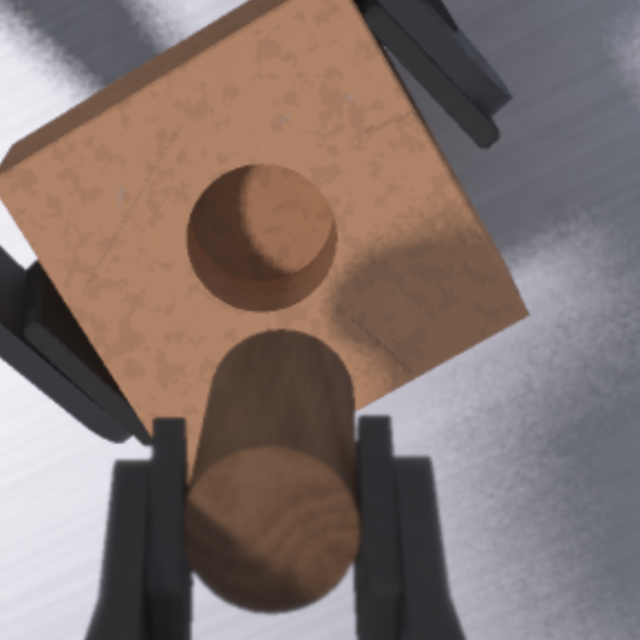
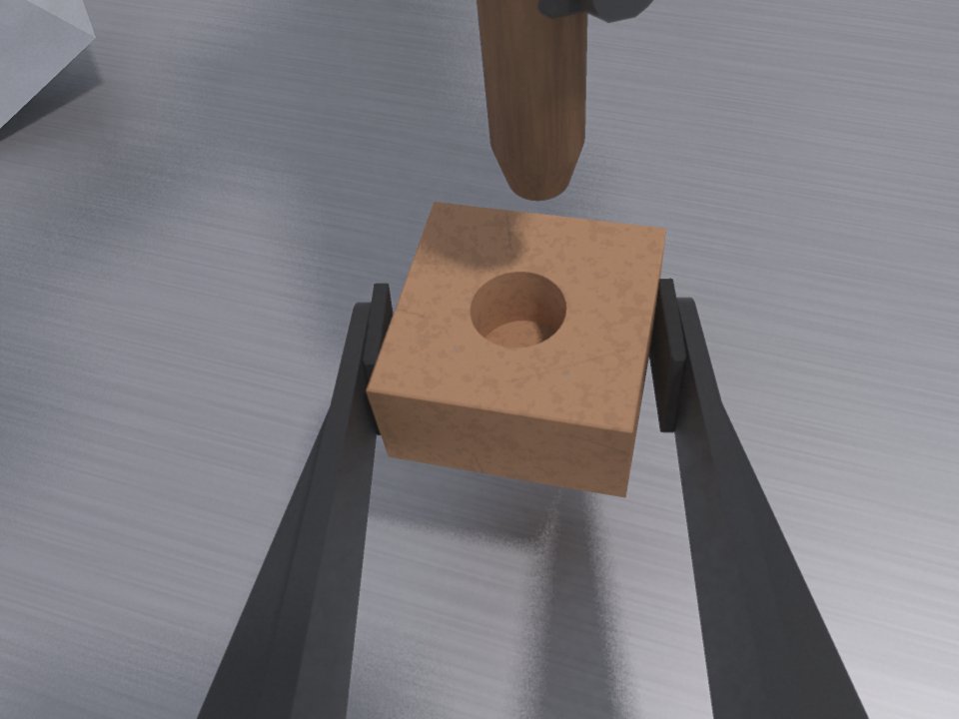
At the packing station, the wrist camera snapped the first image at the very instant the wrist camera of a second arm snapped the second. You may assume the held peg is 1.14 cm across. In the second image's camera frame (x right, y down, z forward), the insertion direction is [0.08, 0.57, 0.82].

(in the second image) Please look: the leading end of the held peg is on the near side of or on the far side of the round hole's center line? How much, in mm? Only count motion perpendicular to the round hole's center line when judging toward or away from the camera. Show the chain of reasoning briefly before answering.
The second image: tip at [538, 177], round hole at [518, 308]
The first image: tip at [283, 377], round hole at [261, 239]
Let g be the gap along the axis, d the offset away from the second image's camera, and s the offset to the right in the second image
s ≈ 3.8 mm
In the second image it looks 16.3 mm out along the axis: 0.62 g + 0.79 d - 0.02 s = 16.3
In the first image it looks 1.9 mm across the axis (right is positive): 0.71 d - 0.71 s = 1.9
Solving: g = 18.2 mm, d = 6.5 mm
Answer: 6.5 mm to the far side
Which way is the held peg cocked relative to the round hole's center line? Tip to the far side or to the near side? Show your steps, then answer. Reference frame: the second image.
If it were straight, the held peg would be seen about 46° from end-on
It's seen about 43° from end-on
Its tail end leans 46 - 43 = 3° to the near side, so its tip points to the far side
Answer: far side
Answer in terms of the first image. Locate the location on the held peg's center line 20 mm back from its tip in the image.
[277, 449]
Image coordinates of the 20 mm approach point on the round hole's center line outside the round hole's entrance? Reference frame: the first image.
[261, 296]
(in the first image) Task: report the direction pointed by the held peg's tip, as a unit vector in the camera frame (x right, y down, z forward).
[0.06, -0.32, 0.95]
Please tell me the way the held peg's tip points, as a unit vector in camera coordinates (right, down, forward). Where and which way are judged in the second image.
[0.08, 0.53, 0.84]
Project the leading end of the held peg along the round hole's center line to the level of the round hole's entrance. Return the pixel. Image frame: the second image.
[543, 271]
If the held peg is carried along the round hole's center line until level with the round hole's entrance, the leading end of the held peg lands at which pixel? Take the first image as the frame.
[282, 318]
